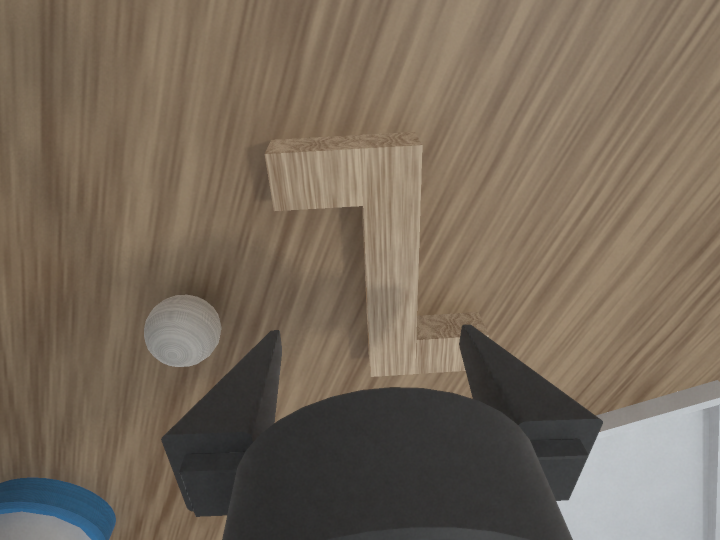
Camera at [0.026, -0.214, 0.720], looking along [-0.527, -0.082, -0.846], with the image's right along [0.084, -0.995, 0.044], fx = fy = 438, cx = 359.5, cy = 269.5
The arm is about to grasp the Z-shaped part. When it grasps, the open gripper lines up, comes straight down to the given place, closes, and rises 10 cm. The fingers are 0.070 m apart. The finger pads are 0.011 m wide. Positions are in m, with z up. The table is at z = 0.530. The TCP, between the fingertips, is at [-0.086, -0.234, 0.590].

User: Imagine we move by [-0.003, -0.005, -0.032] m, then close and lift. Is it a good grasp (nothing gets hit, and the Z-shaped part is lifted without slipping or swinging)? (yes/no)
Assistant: no

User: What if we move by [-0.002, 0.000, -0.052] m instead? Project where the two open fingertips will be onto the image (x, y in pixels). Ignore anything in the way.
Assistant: [292, 272] and [434, 269]

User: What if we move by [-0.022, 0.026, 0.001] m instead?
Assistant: [215, 379] and [387, 374]

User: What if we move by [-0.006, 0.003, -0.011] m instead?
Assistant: [278, 332] and [445, 327]

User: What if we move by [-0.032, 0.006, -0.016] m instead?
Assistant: [272, 369] and [425, 364]
